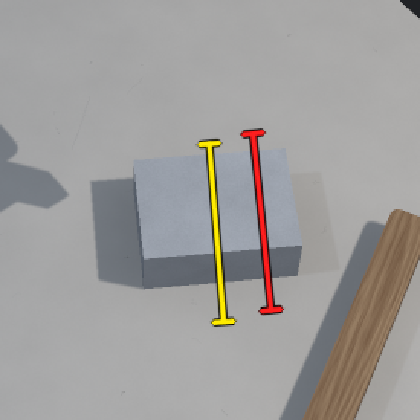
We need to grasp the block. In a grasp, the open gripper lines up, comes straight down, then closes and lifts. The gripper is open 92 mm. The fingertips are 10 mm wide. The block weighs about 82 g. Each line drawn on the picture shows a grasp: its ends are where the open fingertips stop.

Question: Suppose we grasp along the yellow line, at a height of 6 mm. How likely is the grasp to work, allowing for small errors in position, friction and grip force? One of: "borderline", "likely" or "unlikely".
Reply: likely
